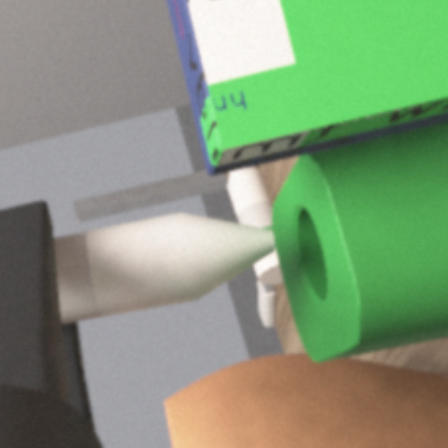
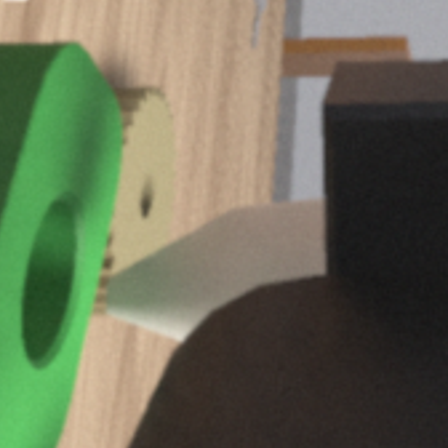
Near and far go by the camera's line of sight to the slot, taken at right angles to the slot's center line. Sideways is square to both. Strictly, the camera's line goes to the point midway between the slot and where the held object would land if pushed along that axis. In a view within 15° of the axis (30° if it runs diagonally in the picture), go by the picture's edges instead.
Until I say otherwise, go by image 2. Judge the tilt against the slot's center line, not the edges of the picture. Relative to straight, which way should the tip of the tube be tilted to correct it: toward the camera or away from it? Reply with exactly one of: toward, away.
away
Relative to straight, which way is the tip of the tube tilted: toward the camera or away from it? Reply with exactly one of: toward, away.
toward
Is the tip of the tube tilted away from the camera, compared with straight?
No
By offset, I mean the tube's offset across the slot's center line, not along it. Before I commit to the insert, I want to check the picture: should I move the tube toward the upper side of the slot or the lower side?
Move it toward the upper side in the picture.
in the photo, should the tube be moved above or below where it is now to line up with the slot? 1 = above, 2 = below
1
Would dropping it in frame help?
No
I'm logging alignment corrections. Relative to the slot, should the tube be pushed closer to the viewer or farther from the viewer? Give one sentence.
It should be pushed closer to the viewer.
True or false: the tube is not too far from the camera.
False
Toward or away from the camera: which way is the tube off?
Away from the camera
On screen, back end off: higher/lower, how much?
Higher, 5°
